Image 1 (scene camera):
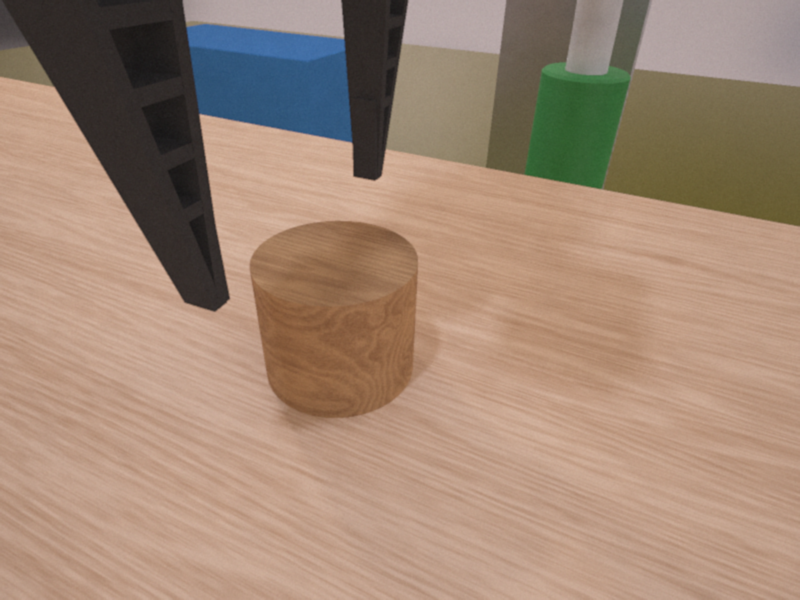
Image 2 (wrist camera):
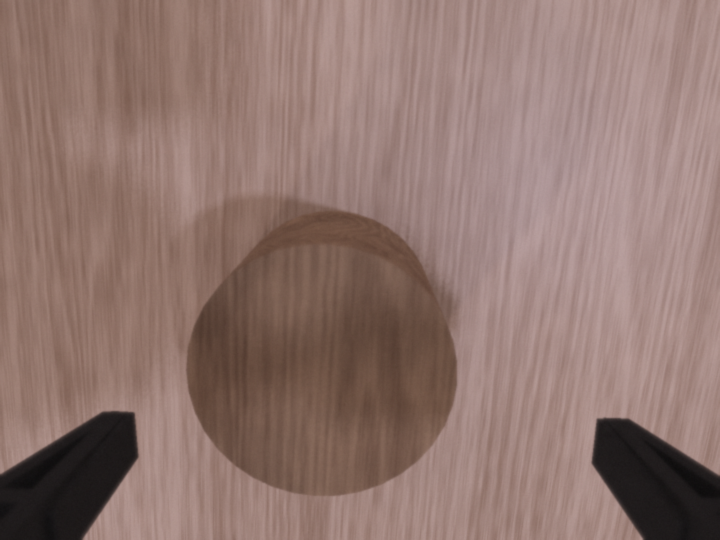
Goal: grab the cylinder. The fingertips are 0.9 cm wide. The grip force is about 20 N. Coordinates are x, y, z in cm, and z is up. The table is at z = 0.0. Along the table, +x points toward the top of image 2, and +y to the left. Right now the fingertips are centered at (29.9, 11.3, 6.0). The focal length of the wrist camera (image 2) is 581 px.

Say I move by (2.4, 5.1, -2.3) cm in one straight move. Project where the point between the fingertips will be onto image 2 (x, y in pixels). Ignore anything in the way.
(119, 275)

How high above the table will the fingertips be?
3.7 cm

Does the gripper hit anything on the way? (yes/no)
yes

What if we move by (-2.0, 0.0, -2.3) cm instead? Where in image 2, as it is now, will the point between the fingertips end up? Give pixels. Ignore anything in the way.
(364, 464)

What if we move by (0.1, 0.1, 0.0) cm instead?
(358, 430)

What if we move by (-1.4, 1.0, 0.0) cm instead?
(313, 507)

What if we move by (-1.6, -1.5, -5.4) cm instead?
(418, 387)

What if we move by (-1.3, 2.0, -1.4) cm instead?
(266, 457)
